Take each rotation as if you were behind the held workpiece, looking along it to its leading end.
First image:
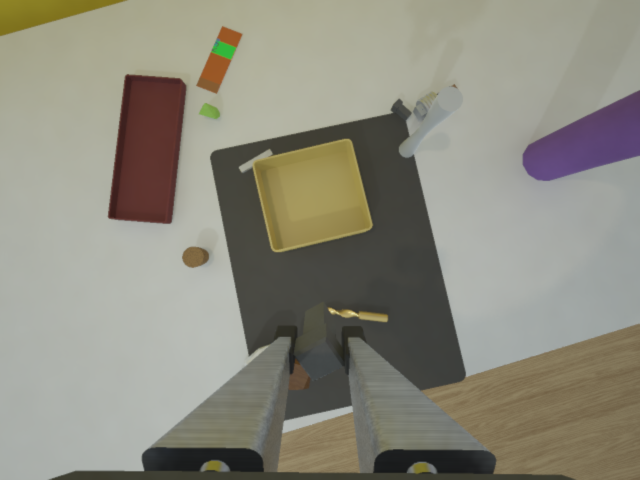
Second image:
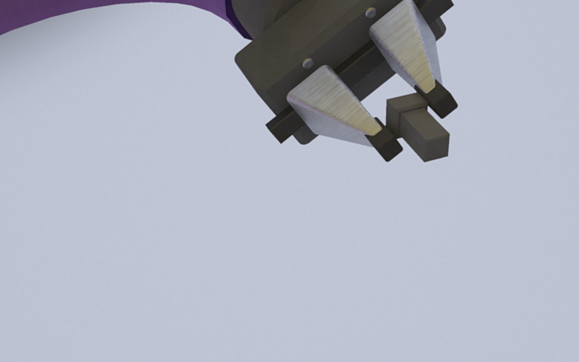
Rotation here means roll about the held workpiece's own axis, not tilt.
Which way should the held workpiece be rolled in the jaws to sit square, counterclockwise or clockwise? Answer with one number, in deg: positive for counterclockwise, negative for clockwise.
-31.4
